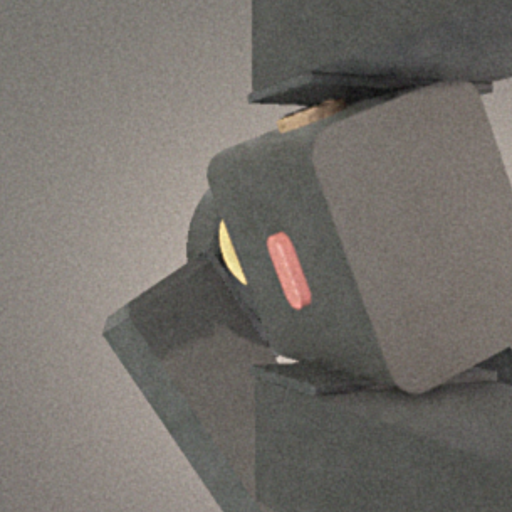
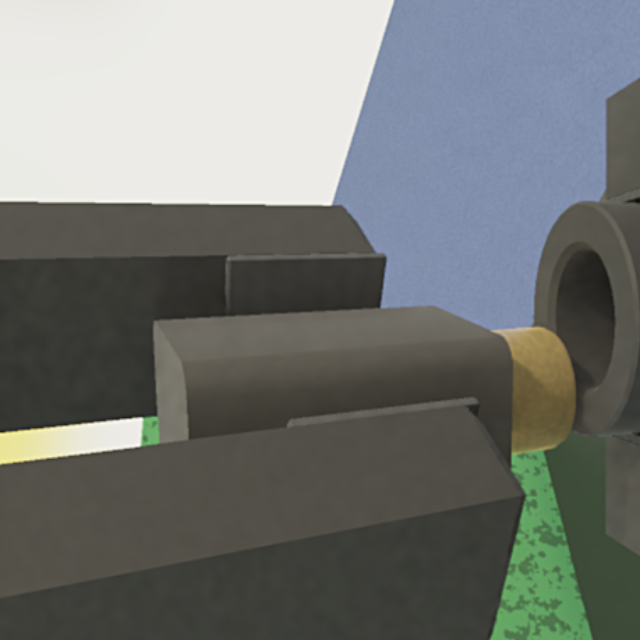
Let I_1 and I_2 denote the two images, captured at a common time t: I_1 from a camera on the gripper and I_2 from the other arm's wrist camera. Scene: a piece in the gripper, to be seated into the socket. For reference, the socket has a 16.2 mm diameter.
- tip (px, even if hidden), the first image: (274, 234)
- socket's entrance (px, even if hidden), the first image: (341, 239)
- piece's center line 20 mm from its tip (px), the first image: (344, 233)
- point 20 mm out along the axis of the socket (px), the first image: (418, 225)
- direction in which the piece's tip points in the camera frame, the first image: [-0.41, 0.02, 0.91]
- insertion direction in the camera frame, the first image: [-0.40, 0.10, 0.91]
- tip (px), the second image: (547, 387)
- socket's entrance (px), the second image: (578, 319)
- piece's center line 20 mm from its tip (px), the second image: (378, 407)
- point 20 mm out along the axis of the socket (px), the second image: (401, 323)
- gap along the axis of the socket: 1.5 mm
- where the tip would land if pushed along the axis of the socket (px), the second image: (559, 386)
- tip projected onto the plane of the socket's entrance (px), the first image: (269, 235)

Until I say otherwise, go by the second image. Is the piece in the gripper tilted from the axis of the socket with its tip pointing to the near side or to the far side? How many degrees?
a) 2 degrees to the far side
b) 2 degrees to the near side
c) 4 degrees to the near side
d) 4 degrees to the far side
d

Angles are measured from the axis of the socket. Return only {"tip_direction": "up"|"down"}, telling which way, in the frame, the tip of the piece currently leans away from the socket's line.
{"tip_direction": "up"}

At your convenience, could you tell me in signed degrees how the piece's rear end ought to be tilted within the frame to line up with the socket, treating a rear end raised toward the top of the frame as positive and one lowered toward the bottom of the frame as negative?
+2°

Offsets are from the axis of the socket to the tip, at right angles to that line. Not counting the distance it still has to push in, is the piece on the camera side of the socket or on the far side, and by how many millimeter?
On the far side, 6.0 mm.

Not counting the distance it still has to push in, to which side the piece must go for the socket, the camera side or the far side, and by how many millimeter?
To the camera side, 6.0 mm.

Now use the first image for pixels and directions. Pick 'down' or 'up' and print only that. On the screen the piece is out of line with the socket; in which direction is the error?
up

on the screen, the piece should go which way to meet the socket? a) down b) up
a
